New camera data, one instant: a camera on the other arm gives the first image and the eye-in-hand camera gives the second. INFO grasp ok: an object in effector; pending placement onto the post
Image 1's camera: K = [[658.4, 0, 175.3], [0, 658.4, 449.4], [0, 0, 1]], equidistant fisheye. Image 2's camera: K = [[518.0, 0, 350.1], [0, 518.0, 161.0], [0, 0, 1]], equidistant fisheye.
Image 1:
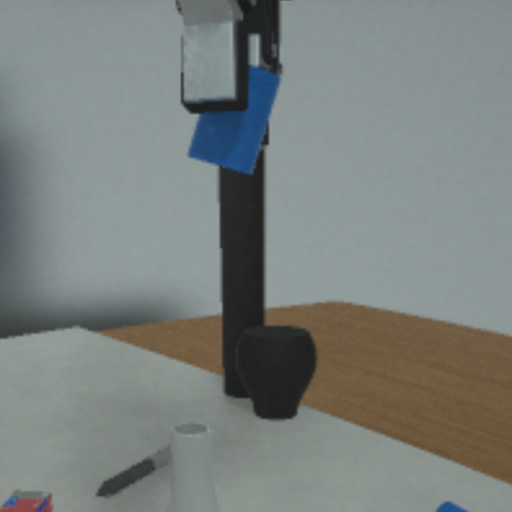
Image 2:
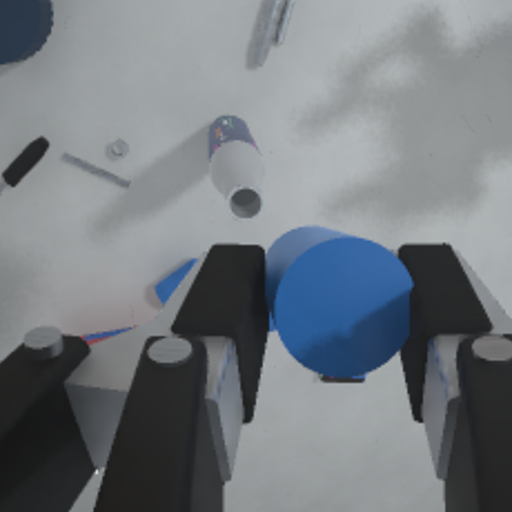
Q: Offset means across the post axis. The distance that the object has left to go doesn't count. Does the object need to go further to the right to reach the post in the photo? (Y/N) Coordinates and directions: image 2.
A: N
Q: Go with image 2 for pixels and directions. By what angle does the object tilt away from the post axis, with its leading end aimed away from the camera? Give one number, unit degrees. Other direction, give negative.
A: +18
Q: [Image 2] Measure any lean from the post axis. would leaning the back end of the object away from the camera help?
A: yes
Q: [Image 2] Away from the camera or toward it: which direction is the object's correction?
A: Away from the camera.
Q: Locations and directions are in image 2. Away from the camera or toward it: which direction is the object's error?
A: Toward the camera.
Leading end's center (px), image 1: x=219, y=165
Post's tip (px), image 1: x=190, y=428
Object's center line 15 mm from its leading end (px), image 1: x=234, y=114
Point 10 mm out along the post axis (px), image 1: x=190, y=397
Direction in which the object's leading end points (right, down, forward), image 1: [-0.27, 0.87, 0.41]
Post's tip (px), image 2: x=245, y=203
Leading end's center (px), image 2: x=311, y=276
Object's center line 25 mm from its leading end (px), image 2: x=341, y=304
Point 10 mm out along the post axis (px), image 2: x=248, y=213
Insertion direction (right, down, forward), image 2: [-0.27, -0.24, 0.93]
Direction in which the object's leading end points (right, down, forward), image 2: [-0.23, 0.07, 0.97]
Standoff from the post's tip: 79.3 mm
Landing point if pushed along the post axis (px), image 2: x=261, y=165
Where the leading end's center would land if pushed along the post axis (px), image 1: x=225, y=437
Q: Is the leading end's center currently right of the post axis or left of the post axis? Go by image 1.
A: Right
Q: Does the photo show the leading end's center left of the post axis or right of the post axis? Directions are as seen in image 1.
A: Right
